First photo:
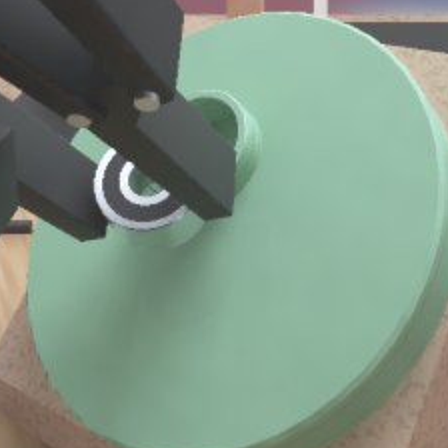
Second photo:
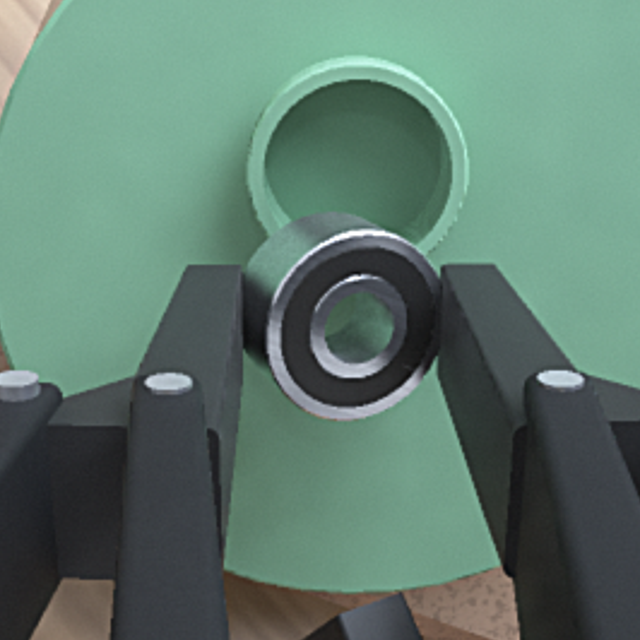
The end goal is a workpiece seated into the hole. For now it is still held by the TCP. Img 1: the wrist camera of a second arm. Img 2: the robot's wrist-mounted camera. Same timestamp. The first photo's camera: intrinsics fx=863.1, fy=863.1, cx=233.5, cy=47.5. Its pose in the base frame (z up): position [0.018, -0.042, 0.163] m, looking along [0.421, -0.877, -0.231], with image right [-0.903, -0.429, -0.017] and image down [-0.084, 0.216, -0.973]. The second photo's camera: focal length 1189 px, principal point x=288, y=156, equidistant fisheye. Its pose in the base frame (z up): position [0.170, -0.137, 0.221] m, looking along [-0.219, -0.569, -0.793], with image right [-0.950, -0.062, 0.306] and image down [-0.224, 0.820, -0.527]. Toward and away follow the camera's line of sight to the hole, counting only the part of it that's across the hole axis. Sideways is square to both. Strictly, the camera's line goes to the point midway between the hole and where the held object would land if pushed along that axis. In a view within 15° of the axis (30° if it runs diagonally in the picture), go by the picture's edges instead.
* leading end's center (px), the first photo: x=159, y=200
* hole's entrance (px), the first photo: x=192, y=142
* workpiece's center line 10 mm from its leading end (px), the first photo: x=150, y=182
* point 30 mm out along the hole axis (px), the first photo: x=129, y=86
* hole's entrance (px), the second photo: x=358, y=174
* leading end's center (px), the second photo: x=323, y=303
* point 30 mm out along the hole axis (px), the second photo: x=372, y=222
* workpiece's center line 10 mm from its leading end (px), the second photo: x=351, y=323
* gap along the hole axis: 5.0 mm
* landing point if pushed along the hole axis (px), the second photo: x=323, y=293
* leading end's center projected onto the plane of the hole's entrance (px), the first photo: x=169, y=208
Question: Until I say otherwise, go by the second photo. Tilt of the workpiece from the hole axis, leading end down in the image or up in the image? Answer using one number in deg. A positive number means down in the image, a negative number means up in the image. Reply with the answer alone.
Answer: 0
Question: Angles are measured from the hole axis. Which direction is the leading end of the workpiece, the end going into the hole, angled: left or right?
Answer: left
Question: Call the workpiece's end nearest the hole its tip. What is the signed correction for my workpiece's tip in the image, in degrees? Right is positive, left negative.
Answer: 21°
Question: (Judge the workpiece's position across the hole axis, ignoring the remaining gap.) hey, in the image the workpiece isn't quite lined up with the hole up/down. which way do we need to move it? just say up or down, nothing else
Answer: up
